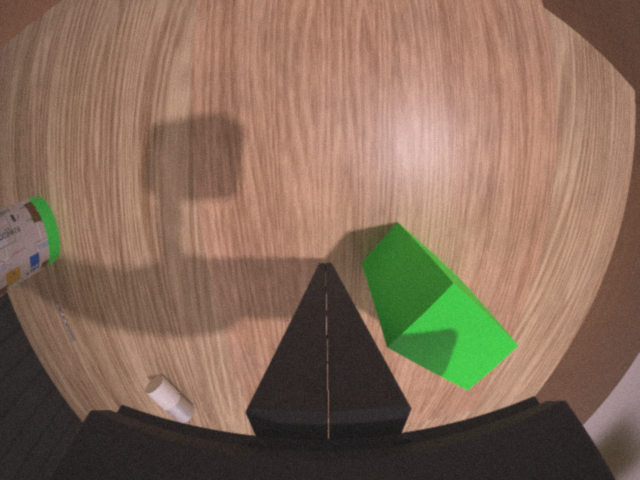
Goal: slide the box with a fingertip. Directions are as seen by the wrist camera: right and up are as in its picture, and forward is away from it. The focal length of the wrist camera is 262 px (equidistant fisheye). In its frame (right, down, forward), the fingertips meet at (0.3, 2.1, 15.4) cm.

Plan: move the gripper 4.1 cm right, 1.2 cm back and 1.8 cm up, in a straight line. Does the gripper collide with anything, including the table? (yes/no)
yes
